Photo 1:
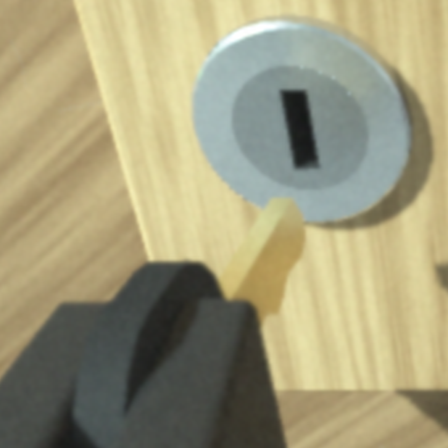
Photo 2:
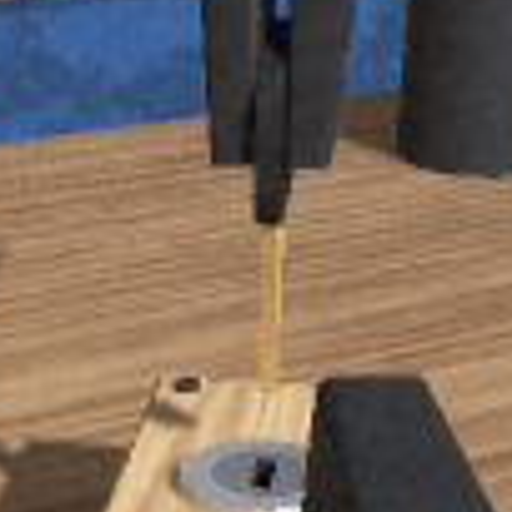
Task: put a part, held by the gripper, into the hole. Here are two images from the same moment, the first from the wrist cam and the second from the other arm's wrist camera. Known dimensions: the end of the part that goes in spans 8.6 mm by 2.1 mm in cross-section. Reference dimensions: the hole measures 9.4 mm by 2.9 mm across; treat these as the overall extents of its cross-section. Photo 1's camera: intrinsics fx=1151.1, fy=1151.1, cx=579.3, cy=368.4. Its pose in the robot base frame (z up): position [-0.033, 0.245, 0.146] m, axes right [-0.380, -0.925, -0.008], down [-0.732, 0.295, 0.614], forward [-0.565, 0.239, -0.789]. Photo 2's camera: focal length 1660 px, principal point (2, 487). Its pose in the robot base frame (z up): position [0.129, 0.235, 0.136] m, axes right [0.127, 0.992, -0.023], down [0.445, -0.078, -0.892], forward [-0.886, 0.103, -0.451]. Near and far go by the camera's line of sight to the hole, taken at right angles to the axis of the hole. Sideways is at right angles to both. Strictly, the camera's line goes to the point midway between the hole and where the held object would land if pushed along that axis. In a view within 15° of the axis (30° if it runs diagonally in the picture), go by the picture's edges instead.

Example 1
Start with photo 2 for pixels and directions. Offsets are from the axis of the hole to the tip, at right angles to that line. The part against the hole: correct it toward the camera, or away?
toward the camera

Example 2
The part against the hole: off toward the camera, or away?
away

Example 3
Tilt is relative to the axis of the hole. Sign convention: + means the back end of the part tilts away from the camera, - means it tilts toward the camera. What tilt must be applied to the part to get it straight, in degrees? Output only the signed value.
+8

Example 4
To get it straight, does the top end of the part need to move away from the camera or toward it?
Away

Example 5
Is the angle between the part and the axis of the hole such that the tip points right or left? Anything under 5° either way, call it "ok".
ok

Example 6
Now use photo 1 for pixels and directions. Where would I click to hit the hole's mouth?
(300, 129)

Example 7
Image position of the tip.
(294, 226)

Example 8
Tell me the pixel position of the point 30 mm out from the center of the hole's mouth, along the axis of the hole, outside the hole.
(231, 284)

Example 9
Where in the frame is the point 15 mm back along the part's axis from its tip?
(258, 289)

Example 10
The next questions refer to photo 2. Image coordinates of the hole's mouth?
(263, 473)

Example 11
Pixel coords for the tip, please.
(268, 389)

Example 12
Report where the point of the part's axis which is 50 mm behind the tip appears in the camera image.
(280, 45)

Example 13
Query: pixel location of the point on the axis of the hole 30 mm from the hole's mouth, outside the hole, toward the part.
(274, 271)

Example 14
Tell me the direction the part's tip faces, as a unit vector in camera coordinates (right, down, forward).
[0.06, 0.82, 0.57]

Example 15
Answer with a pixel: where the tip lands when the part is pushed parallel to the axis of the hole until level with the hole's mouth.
(264, 455)

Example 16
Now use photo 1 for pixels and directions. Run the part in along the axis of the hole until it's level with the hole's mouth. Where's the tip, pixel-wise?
(313, 178)

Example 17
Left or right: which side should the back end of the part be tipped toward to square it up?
Right
